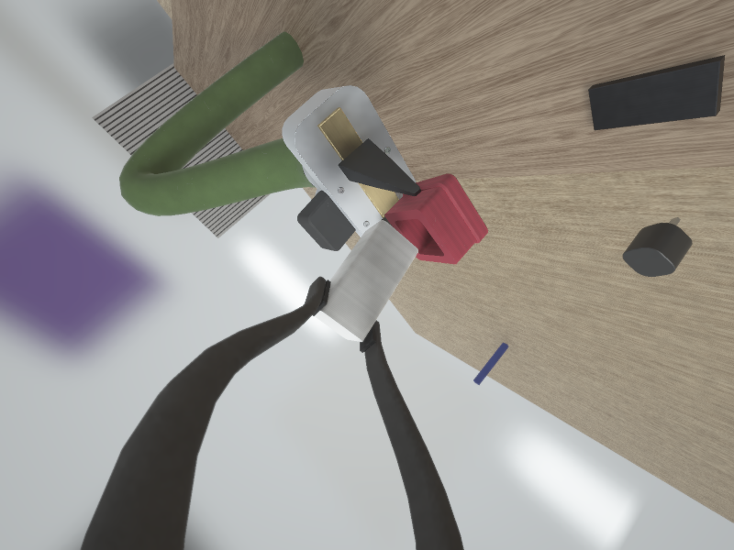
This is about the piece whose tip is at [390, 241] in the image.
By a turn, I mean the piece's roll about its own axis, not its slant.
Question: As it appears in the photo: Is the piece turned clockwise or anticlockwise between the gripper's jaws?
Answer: anticlockwise
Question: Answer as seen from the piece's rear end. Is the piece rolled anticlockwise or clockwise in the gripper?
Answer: anticlockwise
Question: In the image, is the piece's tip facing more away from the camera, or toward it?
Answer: away
